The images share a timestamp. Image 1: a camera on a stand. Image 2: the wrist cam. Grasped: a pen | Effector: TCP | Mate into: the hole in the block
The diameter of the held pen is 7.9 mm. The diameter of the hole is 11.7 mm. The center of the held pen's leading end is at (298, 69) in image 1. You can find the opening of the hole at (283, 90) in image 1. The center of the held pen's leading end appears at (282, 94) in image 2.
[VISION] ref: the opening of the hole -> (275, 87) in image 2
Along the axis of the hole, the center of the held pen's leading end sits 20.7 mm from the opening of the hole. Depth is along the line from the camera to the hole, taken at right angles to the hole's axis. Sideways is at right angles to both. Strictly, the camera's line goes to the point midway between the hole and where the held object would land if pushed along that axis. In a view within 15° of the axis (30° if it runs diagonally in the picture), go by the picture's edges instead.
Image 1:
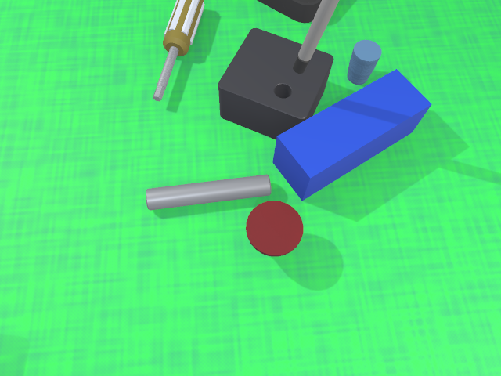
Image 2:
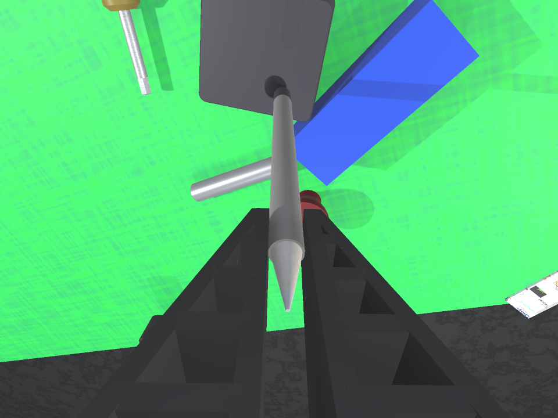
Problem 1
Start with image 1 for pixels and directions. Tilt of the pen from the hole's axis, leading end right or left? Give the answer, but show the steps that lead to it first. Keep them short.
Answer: Leading end at (298, 69)
50 mm back along its center line: (326, 7)
If it were straight, that would be at (311, 2)
The difference has a component of 16.0 px right
At about 1.98 px/mm, that's 16.0 / 1.98 = 8.1 mm
Its tail end leans asin(8.1 / 50) = 9° that way, so its leading end points left
=> Left

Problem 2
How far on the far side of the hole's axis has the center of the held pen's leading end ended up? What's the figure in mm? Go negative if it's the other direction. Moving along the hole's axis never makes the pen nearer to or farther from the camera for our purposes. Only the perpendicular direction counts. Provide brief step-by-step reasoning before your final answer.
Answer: Image 1: leading end at (298, 69), hole at (283, 90)
Image 2: leading end at (282, 94), hole at (275, 87)
Let g be the gap along the axis, d the offset away from image 1's camera, and s the offset to the right in image 1
s ≈ 7.3 mm
In image 1 it looks 14.0 mm out along the axis: 0.62 g + 0.79 d - 0.02 s = 14.0
In image 2 it looks 0.9 mm out along the axis: 0.31 g - 0.75 d - 0.59 s = 0.9
Solving: g = 20.7 mm, d = 1.6 mm
=> 1.6

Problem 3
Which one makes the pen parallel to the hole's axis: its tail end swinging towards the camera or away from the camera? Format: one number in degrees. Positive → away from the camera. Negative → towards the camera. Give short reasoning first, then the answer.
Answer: Leading end at (298, 69)
50 mm back along its center line: (326, 7)
If it were straight, that would be at (311, 2)
The difference has a component of 1.6 px towards the camera
At about 1.42 px/mm, that's 1.6 / 1.42 = 1.1 mm
Its tail end leans asin(1.1 / 50) = 1° that way, so its leading end points away from the camera
=> 1

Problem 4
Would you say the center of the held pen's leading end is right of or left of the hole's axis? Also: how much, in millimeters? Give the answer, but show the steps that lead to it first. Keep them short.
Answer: Leading end at (298, 69), hole at (283, 90)
Gap along the axis ≈ 20.7 mm
Pushed straight in, it lands at (294, 90)
Its miss has a component of 11.1 px right
Scale that way ≈ 1.52 px/mm
Offset = 11.1 / 1.52 = 7.3 mm
=> 7.3 mm right
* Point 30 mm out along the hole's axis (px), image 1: (288, 58)
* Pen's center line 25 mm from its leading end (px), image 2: (282, 112)
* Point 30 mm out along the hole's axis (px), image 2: (263, 105)
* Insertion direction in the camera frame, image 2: [0.16, -0.54, 0.83]
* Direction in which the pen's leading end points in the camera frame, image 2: [-0.01, -0.55, 0.83]
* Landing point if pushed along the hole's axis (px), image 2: (288, 83)

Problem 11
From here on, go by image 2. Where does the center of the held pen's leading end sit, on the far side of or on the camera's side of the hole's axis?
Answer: Camera's side

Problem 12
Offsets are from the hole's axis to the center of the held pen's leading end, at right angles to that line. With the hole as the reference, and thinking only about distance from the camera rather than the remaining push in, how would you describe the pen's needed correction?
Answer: Further from the camera
